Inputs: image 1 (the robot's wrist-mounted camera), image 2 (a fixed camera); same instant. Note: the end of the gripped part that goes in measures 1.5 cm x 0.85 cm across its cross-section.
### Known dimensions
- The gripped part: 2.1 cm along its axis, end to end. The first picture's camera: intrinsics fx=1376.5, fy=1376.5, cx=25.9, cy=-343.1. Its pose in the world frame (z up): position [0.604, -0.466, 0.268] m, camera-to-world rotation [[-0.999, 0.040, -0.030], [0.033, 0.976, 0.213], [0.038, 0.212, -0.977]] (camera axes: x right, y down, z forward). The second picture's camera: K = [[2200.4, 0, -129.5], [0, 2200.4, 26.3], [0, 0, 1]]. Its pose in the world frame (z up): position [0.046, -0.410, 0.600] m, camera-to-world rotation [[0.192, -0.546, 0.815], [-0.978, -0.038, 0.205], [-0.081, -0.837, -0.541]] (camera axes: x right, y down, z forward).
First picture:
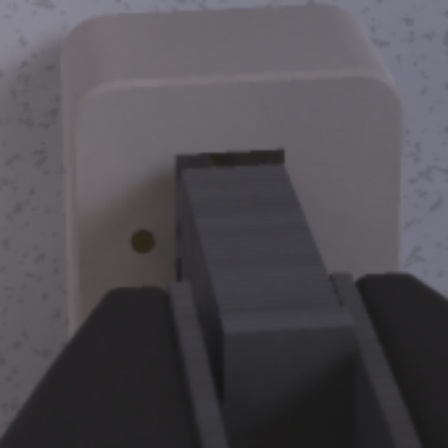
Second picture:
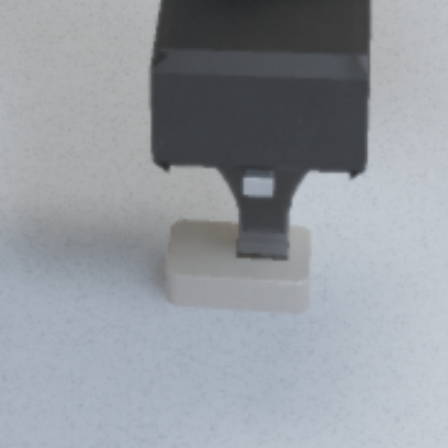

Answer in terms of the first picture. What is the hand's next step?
It's lined up and straight, so push it straight in.
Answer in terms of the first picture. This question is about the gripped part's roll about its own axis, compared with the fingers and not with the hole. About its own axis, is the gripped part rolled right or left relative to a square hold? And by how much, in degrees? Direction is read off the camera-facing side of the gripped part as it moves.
0°
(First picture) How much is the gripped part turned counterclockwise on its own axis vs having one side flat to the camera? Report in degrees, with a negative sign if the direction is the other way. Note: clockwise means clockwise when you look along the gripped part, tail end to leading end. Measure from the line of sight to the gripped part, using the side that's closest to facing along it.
-15
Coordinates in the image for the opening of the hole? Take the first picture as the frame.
(229, 235)
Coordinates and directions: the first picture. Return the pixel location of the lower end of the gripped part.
(232, 245)
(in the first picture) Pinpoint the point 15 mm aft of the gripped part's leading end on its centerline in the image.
(271, 374)
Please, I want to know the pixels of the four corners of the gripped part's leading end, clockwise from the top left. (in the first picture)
(180, 167), (283, 161), (281, 320), (182, 326)
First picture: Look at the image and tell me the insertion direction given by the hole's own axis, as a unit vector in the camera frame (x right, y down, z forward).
[-0.04, -0.21, 0.98]
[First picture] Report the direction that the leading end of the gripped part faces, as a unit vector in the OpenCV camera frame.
[-0.05, -0.21, 0.98]
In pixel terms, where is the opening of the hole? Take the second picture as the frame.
(263, 249)
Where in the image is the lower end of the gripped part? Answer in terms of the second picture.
(263, 245)
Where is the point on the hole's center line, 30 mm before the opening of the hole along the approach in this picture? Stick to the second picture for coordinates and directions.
(264, 171)
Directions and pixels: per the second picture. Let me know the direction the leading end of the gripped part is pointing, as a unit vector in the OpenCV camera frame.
[0.08, 0.83, 0.55]
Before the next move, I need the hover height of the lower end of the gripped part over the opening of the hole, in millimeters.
1.5 mm
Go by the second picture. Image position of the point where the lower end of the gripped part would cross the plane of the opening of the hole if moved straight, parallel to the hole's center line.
(263, 249)
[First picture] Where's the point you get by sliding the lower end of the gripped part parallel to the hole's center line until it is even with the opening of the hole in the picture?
(228, 233)
